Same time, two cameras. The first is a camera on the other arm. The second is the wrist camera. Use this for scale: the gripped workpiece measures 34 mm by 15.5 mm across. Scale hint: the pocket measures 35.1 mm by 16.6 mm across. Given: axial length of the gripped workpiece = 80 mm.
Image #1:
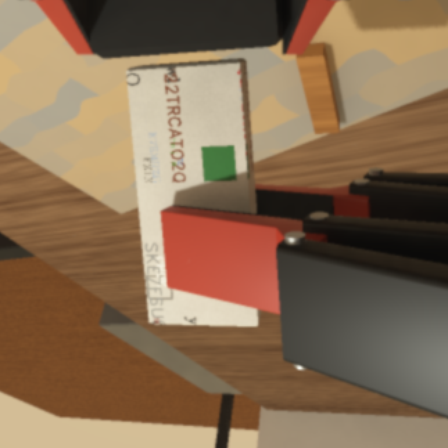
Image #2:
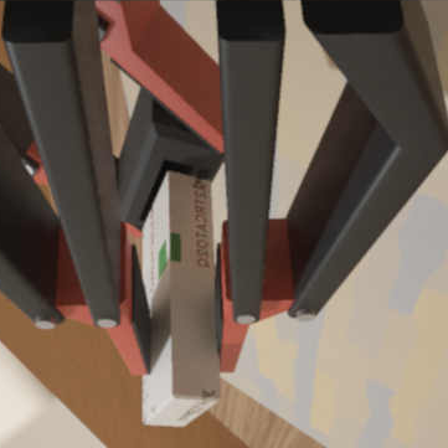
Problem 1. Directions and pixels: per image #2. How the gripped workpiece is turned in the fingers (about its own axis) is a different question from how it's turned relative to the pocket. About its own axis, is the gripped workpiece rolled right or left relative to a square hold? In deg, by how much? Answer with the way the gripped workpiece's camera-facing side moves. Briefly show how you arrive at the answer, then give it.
Across its leading end, its midline runs from [156, 200] to [192, 208]
Square in the fingers, that would run from [156, 205] to [193, 204]
So it's rolled about 21° right
Final answer: right, 21°
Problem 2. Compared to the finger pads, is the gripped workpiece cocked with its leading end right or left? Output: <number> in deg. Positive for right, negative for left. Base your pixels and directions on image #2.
0
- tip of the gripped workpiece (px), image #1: [187, 62]
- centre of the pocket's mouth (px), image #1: [185, 52]
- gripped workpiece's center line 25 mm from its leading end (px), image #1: [194, 143]
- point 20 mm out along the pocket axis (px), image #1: [190, 117]
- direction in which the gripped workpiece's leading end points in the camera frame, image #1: [-0.08, -0.99, -0.11]
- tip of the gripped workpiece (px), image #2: [174, 204]
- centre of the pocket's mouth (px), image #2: [172, 197]
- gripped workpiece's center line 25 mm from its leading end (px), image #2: [176, 264]
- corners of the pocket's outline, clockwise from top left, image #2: [164, 159], [210, 170], [178, 228], [138, 220]
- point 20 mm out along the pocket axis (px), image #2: [172, 243]
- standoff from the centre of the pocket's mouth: 3.2 mm
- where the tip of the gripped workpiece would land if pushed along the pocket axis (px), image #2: [174, 197]
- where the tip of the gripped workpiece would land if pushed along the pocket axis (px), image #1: [186, 52]
